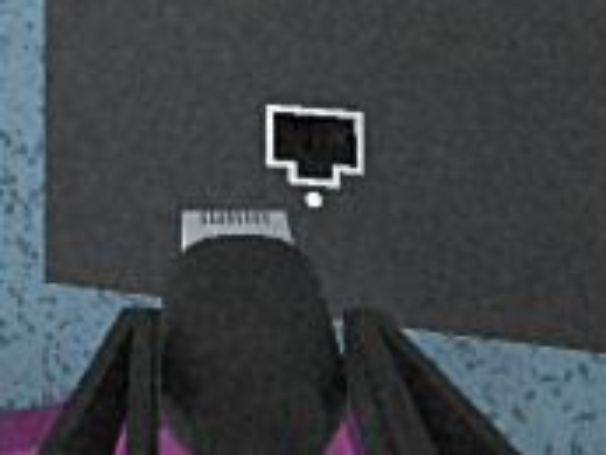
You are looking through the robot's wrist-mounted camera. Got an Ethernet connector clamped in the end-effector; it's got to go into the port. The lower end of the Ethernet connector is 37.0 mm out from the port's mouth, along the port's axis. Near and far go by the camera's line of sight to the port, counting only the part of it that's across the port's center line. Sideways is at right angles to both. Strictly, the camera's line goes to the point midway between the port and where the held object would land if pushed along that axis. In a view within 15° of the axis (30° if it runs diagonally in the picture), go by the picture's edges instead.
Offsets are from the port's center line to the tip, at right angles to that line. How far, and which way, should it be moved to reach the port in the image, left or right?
3.3 mm right
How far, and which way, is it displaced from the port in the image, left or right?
3.3 mm left
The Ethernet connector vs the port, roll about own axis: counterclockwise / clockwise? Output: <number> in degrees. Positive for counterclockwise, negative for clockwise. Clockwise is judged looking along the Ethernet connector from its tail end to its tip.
-1
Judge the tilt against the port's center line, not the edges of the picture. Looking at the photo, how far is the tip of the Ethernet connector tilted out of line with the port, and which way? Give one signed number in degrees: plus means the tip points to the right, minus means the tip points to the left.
-14°
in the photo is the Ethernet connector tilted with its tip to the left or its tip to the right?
left
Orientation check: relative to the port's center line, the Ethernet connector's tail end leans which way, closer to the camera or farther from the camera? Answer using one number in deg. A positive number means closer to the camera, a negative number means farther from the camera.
7
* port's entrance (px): (314, 139)
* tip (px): (233, 239)
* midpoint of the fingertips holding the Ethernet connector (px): (251, 342)
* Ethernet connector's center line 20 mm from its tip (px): (244, 324)
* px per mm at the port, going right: 7.2
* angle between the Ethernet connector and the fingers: 0°
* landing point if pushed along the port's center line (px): (289, 136)
